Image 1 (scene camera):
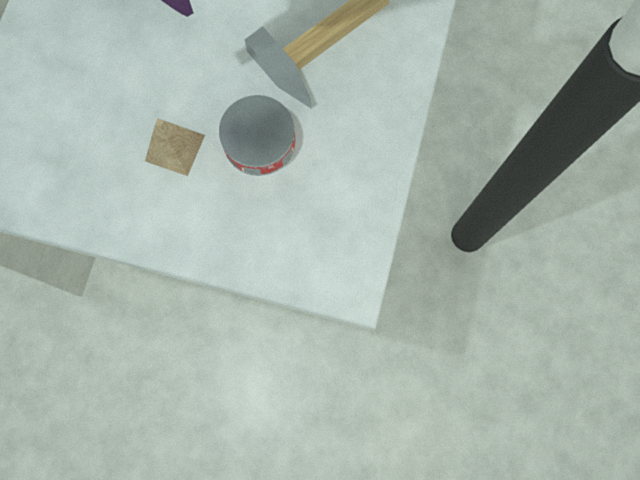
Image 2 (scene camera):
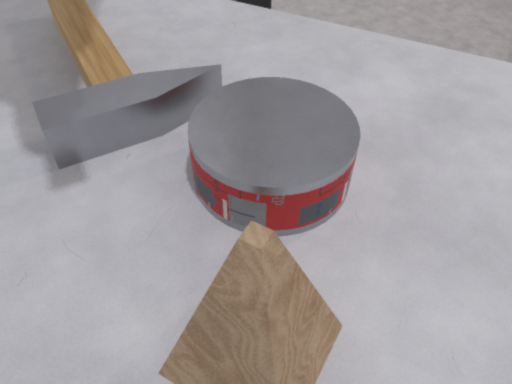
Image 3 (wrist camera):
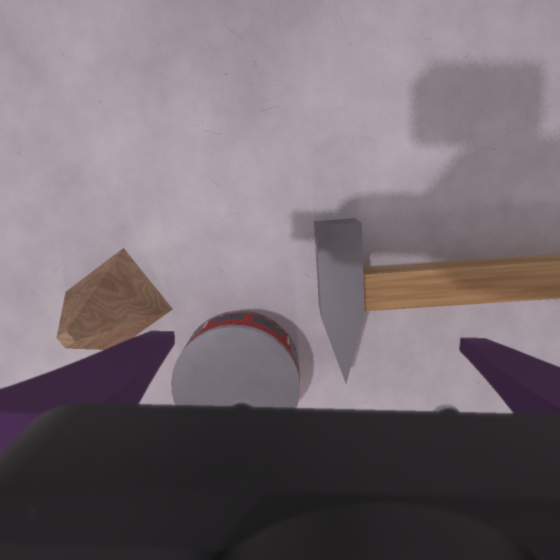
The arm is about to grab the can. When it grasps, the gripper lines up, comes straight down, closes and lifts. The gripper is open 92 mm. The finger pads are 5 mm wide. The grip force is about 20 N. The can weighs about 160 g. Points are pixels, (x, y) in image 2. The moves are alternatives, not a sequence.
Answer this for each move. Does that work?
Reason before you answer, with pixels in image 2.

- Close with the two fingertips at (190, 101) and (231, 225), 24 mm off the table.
Way in: clear.
The fingers overlap it by 11 mm from their tips.
They meet a corner or a slope.
That's too steep for friction to hold.
Answer: No.

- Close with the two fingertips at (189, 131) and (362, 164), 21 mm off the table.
Way in: clear.
The fingers overlap it by 14 mm from their tips.
Width at the pads: 84 mm
Once gripped, the pads press on it head-on.
Weight: about 160 g
Center of mass: (272, 151), 1 mm horizontally from the middle of where it's gripped
The pads can hold that.
Answer: Yes.

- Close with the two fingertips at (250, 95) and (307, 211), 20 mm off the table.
Way in: clear.
The fingers overlap it by 15 mm from their tips.
Width at the pads: 84 mm
Once gripped, the pads press on it head-on.
Weight: about 160 g
Center of mass: (272, 151), 2 mm horizontally from the middle of where it's gripped
The pads can hold that.
Answer: Yes.

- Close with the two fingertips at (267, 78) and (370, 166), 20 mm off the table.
Way in: clear.
The fingers overlap it by 15 mm from their tips.
They meet a corner or a slope.
That's too steep for friction to hold.
Answer: No.

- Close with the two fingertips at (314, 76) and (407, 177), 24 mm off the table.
Way in: clear.
Between the pads: nothing. They close 3 mm to the side of it.
Answer: No.
